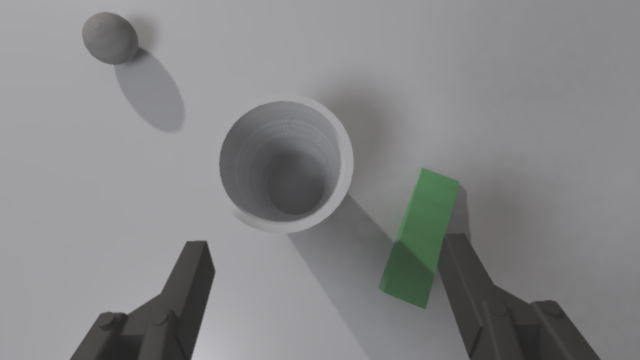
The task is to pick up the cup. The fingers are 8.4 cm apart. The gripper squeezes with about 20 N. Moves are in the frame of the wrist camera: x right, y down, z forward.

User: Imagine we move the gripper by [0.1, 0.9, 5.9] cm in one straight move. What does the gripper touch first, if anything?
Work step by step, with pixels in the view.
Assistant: Path of the gripper's tip: [325, 253] to [325, 249]
Height above the table: 9.5 cm to 3.5 cm
Nothing is in the way.
Answer: Nothing

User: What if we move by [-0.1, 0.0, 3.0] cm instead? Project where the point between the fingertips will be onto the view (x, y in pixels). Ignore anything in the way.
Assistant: [322, 240]

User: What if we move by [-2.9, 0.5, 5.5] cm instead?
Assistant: [267, 242]

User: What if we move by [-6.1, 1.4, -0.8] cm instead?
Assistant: [150, 299]

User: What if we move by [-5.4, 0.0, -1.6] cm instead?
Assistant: [161, 263]
